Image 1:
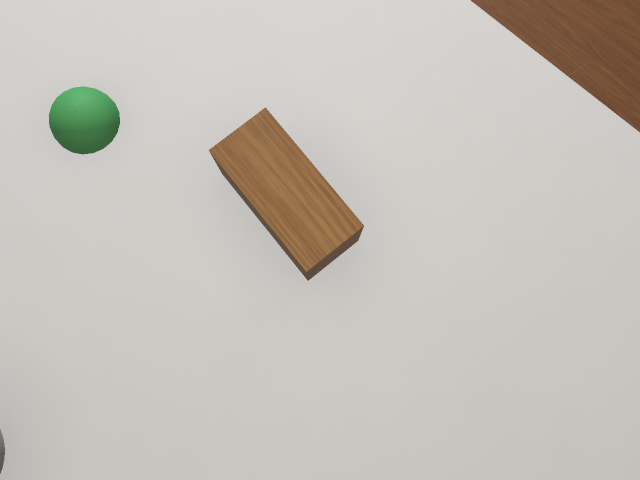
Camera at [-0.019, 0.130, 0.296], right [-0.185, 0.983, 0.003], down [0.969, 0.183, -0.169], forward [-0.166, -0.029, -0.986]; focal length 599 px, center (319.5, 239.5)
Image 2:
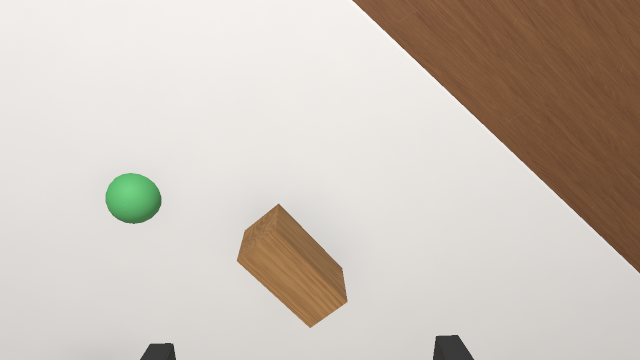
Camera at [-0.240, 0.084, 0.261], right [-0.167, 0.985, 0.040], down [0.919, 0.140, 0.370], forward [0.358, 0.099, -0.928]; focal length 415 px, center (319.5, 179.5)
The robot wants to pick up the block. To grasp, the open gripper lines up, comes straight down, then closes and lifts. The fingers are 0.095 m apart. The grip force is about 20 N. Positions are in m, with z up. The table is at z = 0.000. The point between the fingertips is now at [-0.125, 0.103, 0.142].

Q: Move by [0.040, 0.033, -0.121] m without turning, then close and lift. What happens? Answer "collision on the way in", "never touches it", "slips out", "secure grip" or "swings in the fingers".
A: collision on the way in

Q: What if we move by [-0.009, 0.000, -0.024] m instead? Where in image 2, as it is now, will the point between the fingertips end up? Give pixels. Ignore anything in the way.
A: [309, 292]

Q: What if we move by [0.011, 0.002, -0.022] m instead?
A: [307, 335]

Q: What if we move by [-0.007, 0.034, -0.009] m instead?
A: [395, 330]
